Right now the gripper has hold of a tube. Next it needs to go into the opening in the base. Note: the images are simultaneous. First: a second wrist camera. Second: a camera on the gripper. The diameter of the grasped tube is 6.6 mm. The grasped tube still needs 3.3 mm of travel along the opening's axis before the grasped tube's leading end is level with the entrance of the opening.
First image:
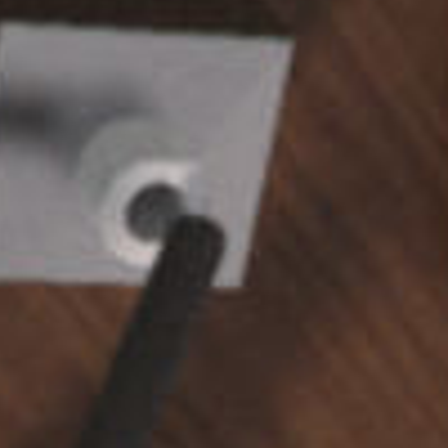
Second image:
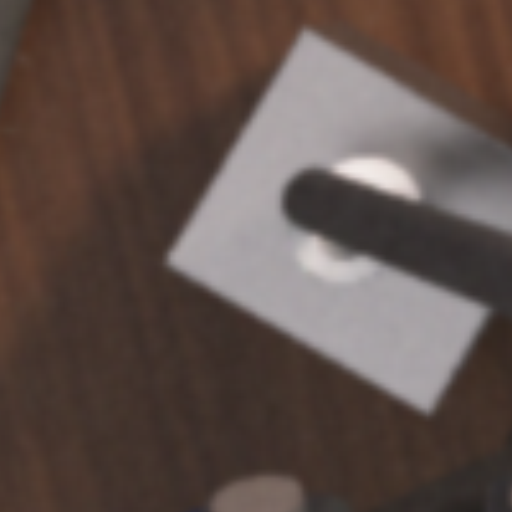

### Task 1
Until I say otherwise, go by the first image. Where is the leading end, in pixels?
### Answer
(196, 240)
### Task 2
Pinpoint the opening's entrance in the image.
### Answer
(156, 213)
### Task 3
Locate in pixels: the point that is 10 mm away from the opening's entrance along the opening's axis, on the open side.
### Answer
(181, 251)
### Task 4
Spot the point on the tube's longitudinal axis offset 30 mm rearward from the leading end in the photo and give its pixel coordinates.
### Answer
(127, 411)
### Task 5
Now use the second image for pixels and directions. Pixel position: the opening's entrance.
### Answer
(344, 227)
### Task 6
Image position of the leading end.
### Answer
(313, 199)
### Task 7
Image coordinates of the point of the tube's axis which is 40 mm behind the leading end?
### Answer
(456, 254)
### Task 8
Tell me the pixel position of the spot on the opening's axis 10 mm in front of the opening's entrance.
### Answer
(324, 240)
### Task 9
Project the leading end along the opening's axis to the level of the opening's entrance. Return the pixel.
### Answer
(319, 195)
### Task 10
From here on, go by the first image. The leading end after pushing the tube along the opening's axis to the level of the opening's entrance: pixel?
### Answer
(188, 228)
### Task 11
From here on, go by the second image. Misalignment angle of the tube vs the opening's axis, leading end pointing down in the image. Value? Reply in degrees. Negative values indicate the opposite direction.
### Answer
-1
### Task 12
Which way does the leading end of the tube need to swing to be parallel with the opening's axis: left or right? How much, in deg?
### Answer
right, 30°
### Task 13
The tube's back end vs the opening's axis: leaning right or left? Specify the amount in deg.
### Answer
right, 30°
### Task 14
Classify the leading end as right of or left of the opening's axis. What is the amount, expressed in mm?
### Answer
left, 2.5 mm
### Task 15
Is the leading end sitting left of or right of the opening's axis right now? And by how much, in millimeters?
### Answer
left, 2.5 mm
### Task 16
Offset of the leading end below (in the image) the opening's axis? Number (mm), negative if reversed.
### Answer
-3.3
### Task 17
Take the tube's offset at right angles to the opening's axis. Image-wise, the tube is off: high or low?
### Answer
High
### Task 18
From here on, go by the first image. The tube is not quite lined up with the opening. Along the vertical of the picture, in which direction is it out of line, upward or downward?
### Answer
Downward
